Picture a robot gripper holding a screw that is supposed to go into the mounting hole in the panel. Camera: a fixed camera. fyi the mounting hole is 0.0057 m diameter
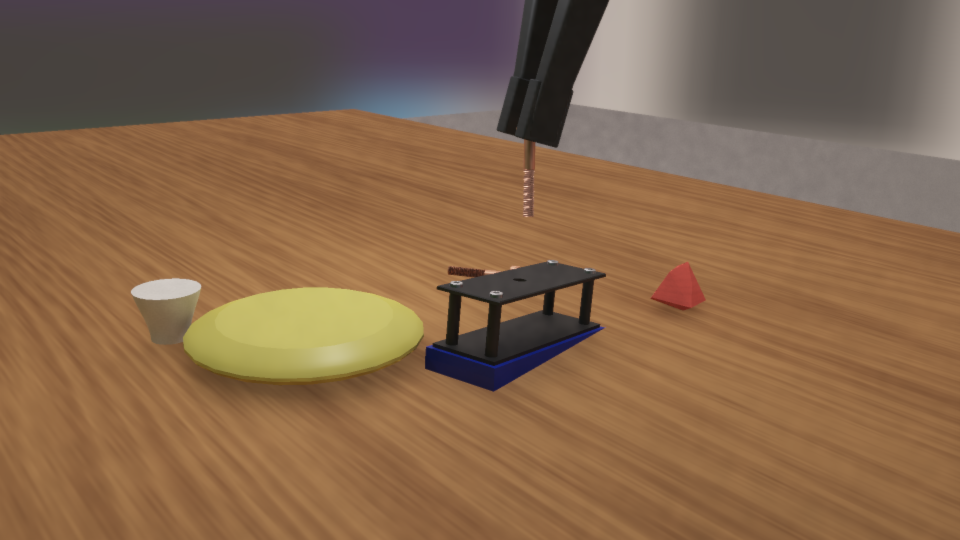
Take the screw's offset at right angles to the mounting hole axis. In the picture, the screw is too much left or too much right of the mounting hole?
Too much right
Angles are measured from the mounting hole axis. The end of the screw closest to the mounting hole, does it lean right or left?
It leans right.
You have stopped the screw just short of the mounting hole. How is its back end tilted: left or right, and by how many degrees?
Left, 4°
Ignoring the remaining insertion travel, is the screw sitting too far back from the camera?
Yes.
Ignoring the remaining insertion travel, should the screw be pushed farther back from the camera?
No.
